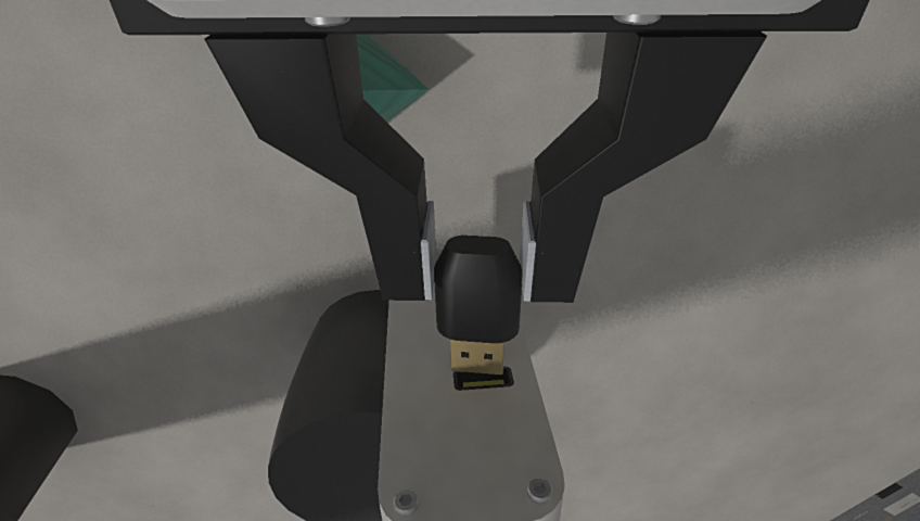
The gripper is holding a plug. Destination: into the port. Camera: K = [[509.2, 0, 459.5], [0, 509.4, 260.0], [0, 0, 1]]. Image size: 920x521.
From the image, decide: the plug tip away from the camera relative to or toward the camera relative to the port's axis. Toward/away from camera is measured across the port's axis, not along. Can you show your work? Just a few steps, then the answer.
Leading end at [477, 366], port at [483, 378]
Gap along the axis ≈ 3.1 mm
Pushed straight in, it lands at [477, 375]
Its miss has a component of 2.3 px away from the camera
Scale that way ≈ 3.07 px/mm
Offset = 2.3 / 3.07 = 0.7 mm
Final answer: away
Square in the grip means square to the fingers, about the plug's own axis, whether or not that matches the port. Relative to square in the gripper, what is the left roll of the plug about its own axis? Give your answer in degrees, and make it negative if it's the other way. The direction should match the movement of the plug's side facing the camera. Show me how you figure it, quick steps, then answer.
Across its leading end, its midline runs from [452, 364] to [503, 368]
Square in the fingers, that would run from [452, 366] to [503, 366]
So it's rolled about 5° left
Final answer: 5
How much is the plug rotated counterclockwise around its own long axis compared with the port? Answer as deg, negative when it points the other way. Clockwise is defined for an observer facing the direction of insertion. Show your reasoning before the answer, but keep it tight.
Across its leading end, its midline runs from [452, 364] to [503, 368]
Matched to the port, that would run from [452, 368] to [502, 364]
So it's rolled about 12° clockwise
Final answer: -12
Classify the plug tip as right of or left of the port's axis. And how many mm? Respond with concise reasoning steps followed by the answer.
Leading end at [477, 366], port at [483, 378]
Gap along the axis ≈ 3.1 mm
Pushed straight in, it lands at [477, 375]
Its miss has a component of 5.6 px left
Scale that way ≈ 4.2 px/mm
Offset = 5.6 / 4.2 = 1.3 mm
Final answer: left, 1.3 mm
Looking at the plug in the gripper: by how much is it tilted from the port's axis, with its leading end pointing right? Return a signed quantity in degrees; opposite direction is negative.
0
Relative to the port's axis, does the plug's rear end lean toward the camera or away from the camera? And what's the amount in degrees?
toward, 1°
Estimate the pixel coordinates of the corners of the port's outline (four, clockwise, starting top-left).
[456, 372], [507, 368], [510, 383], [458, 387]
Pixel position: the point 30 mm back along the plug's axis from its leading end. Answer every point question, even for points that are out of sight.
[478, 260]
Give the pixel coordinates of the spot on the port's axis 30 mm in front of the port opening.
[483, 273]
